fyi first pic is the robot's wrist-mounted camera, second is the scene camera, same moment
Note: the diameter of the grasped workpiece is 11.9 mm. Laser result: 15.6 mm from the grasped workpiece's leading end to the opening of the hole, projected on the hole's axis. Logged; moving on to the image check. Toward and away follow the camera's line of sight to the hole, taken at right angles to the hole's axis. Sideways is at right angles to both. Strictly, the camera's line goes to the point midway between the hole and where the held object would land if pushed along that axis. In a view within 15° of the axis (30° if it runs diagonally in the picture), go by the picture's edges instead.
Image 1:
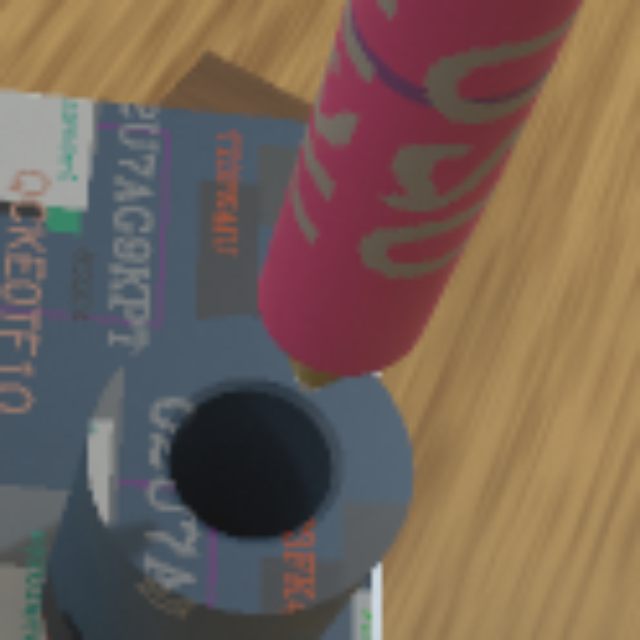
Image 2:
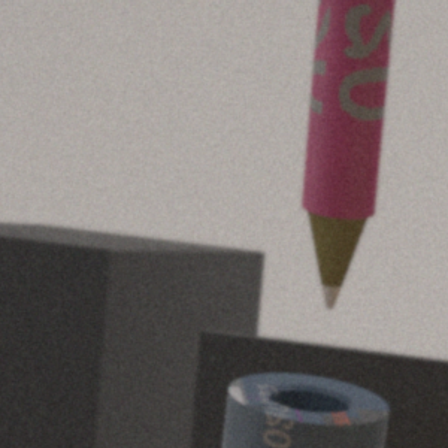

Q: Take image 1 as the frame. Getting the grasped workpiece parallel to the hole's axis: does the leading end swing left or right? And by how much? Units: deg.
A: left, 2.0°
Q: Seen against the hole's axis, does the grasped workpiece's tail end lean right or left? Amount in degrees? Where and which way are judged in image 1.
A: left, 2.0°
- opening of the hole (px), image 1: (252, 460)
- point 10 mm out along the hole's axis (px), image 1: (275, 416)
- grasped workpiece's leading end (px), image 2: (329, 308)
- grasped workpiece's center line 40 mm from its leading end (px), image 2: (351, 61)
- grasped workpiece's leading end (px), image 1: (307, 385)
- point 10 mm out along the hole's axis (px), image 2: (317, 340)
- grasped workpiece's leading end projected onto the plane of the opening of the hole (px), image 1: (269, 456)
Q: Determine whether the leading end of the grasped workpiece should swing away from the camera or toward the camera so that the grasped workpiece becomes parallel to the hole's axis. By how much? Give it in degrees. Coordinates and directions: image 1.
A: toward, 1.8°
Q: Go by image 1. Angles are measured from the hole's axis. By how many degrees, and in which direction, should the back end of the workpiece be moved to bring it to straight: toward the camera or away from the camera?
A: 1.8°, away from the camera
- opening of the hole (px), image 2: (309, 398)
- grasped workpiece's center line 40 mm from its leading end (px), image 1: (410, 133)
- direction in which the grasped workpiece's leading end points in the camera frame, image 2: [-0.13, 0.92, 0.38]
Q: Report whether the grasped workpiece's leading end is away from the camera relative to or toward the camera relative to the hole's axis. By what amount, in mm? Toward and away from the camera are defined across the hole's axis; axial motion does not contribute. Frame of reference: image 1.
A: away, 1.0 mm
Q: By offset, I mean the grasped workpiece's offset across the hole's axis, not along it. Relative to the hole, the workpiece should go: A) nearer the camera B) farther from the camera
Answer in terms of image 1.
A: A
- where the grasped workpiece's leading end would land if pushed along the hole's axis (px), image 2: (317, 398)
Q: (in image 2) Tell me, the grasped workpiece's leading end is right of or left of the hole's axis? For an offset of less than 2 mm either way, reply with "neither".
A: neither
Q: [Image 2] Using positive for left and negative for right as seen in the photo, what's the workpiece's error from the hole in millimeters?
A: -1.3 mm
